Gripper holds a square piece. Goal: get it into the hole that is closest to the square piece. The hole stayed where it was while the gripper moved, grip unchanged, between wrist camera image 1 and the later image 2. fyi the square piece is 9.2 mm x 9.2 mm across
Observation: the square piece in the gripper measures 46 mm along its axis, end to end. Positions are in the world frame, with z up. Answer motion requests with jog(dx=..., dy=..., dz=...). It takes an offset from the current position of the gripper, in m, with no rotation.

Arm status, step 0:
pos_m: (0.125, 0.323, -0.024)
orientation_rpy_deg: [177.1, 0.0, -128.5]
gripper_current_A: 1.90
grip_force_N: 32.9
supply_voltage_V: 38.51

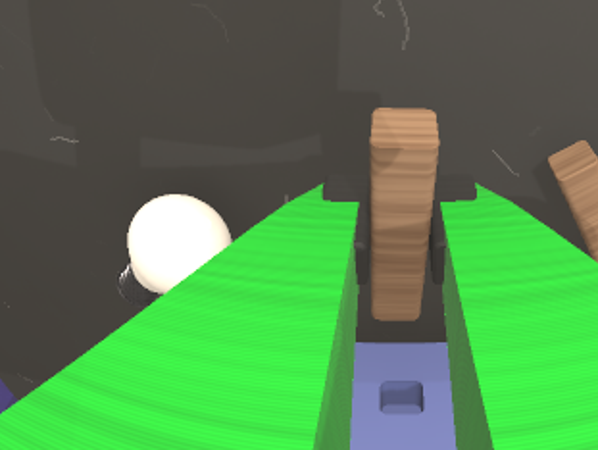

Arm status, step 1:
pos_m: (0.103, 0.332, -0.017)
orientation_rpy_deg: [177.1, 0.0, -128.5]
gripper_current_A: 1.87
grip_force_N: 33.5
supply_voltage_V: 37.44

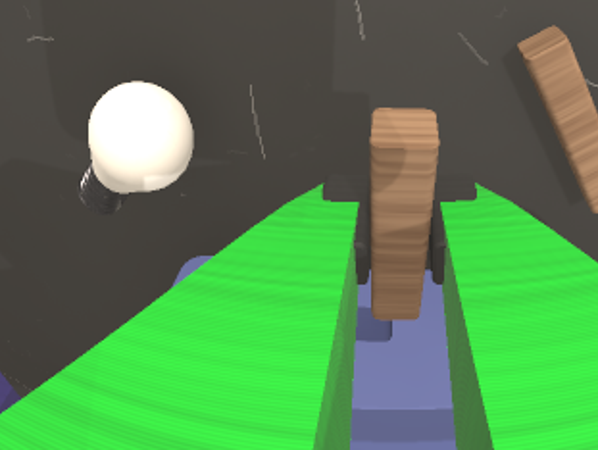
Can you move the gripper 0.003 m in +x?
jog(dx=0.003, dy=0.000, dz=0.000)

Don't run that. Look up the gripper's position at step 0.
(0.125, 0.323, -0.024)
